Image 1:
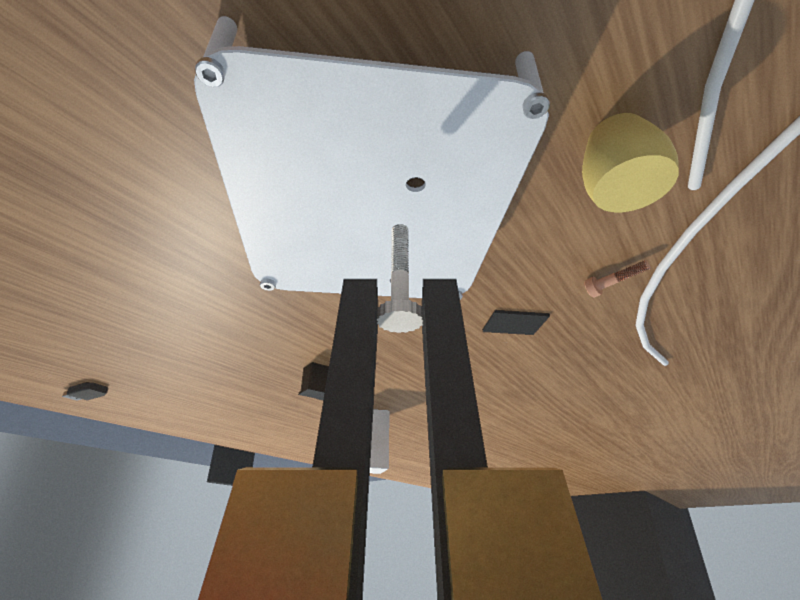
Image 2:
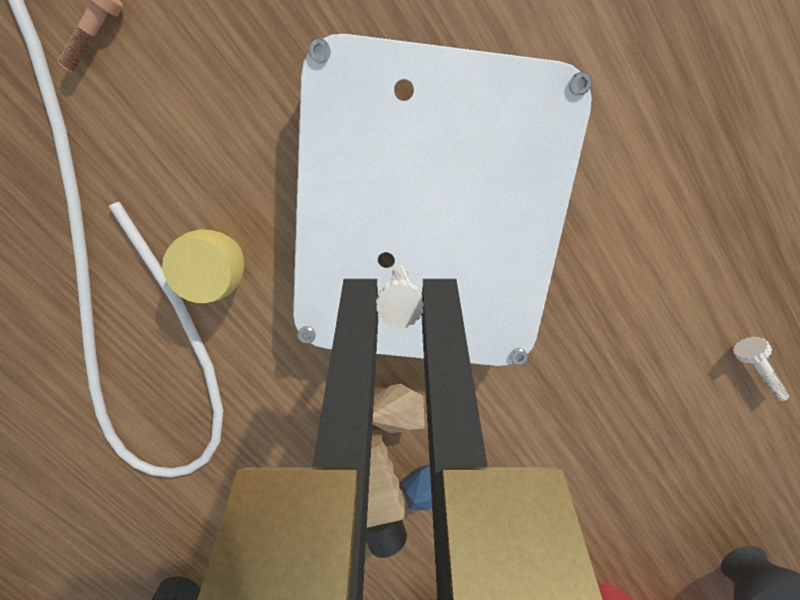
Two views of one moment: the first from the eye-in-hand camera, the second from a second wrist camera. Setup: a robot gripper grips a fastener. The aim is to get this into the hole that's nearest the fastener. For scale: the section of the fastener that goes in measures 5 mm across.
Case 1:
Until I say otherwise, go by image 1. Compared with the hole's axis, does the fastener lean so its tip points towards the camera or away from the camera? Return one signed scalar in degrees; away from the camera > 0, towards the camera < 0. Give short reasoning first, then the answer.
Tip at (400, 228)
30 mm back along its center line: (400, 320)
If it were straight, that would be at (400, 320)
The difference has a component of 0.0 px towards the camera
At about 1.84 px/mm, that's 0.0 / 1.84 = 0.0 mm
Its back end leans asin(0.0 / 30) = 0° that way
Answer: 0

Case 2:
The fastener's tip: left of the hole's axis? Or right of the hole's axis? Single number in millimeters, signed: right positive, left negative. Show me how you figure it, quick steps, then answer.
Tip at (400, 228), hole at (415, 184)
Gap along the axis ≈ 17.0 mm
Pushed straight in, it lands at (400, 186)
Its miss has a component of 15.8 px left
Scale that way ≈ 3.23 px/mm
Offset = 15.8 / 3.23 = 4.9 mm
Answer: -4.9

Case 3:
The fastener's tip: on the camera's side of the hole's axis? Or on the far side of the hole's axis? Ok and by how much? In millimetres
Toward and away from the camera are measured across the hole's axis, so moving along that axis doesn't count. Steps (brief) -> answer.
Image 1: tip at (400, 228), hole at (415, 184)
Image 2: tip at (399, 272), hole at (386, 260)
Let g be the gap along the axis, d the offset away from image 1's camera, and s the offset to the right in image 1
s ≈ -4.9 mm
In image 1 it looks 12.3 mm out along the axis: 0.7 g + 0.71 d + 0.02 s = 12.3
In image 2 it looks 3.1 mm out along the axis: 0.25 g - 0.96 d + 0.15 s = 3.1
Solving: g = 17.2 mm, d = 0.5 mm
Answer: 0.5 mm to the far side
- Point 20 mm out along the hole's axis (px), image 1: (417, 235)
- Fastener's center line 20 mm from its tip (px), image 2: (399, 292)
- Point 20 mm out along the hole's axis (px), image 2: (384, 277)
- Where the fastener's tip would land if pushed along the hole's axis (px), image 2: (399, 258)
